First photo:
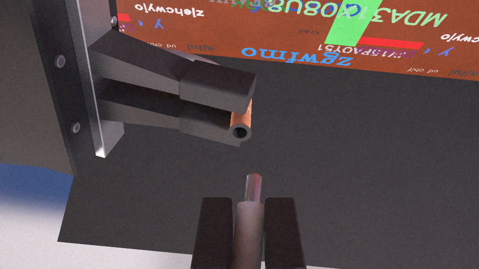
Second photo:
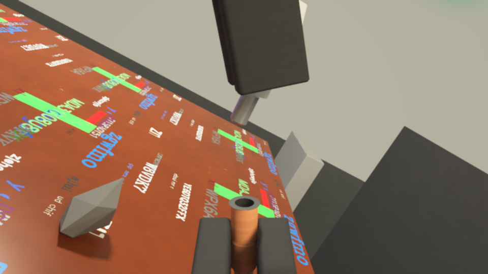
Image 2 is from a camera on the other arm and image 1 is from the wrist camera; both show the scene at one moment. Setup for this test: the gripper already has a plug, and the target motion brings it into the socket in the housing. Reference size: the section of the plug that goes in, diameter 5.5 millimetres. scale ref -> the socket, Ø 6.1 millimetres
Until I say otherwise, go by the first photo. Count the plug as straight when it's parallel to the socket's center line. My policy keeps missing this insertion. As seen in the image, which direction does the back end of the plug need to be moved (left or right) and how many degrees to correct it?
Right, 3 degrees
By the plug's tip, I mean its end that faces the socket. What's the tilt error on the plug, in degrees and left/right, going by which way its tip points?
3° right
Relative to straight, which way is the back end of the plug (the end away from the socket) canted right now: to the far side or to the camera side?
Far side
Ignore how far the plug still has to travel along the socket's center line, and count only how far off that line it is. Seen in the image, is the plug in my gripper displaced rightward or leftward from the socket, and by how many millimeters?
Rightward, 6.6 mm
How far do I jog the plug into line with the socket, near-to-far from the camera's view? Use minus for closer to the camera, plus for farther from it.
+1.9 mm
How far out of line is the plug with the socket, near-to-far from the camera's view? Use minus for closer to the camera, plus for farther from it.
-1.9 mm
